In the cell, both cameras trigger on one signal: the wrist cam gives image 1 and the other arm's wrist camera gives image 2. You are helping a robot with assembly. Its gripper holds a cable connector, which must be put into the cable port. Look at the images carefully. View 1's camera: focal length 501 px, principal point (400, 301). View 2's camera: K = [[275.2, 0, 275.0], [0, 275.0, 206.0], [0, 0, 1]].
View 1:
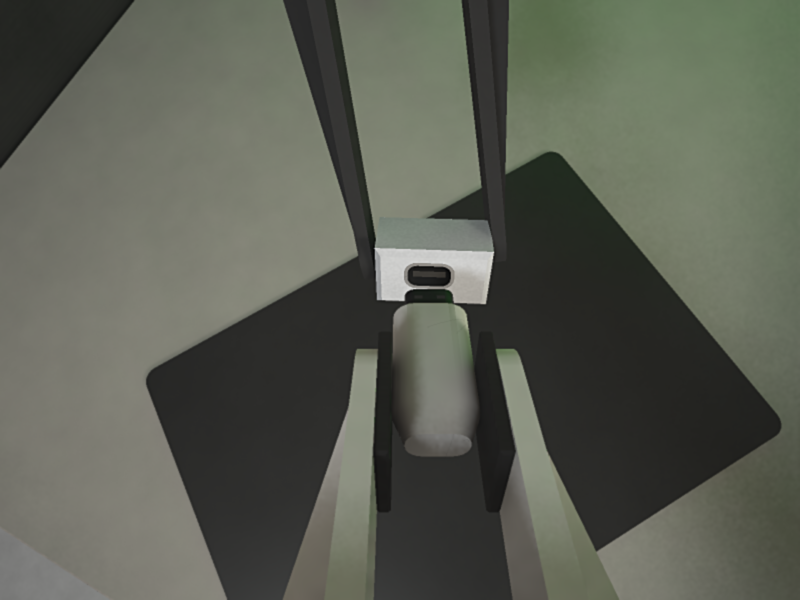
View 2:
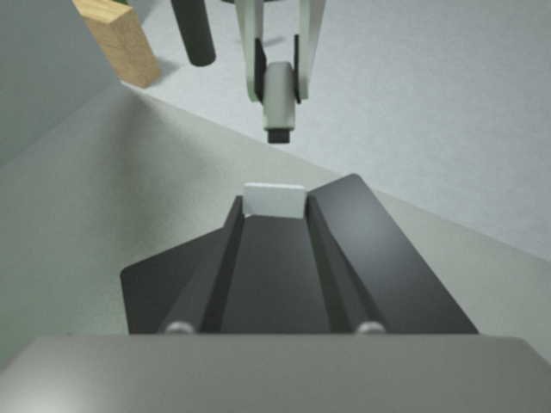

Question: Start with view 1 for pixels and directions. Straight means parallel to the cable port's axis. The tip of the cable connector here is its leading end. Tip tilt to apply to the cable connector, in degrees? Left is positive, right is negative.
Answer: -3°
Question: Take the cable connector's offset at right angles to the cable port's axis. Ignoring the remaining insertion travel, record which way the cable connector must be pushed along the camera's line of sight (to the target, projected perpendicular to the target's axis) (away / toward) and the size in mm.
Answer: Away, 10.1 mm
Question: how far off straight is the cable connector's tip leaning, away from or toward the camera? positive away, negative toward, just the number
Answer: +2°
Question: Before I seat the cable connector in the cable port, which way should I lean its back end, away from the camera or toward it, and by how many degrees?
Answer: Away from the camera, by 2 degrees.
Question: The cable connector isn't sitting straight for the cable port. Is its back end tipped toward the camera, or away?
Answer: Toward
